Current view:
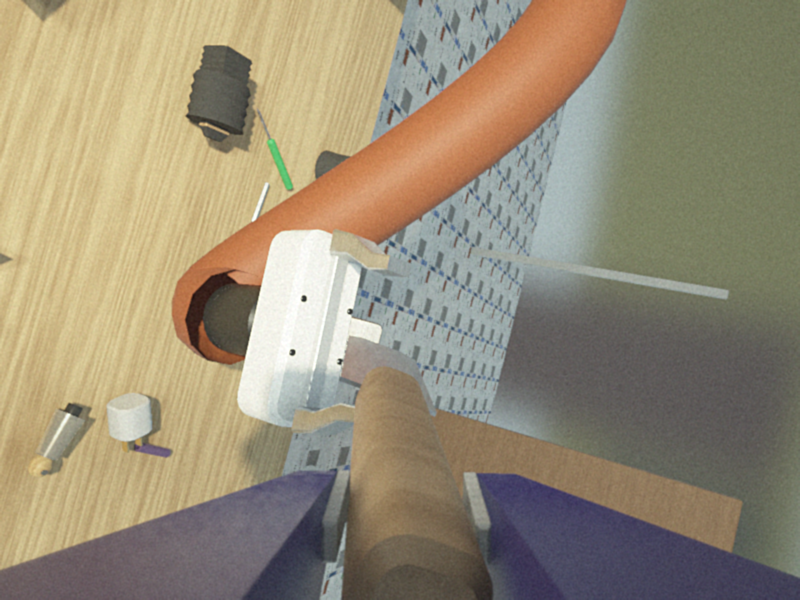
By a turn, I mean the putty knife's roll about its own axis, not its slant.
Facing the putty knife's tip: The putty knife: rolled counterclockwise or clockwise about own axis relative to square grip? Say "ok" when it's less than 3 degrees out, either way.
counterclockwise
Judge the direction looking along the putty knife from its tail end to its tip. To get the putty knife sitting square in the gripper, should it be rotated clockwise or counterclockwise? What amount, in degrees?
counterclockwise, 21.0 degrees
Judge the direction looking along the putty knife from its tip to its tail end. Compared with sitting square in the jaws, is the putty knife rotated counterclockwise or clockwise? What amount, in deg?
counterclockwise, 21.0 degrees
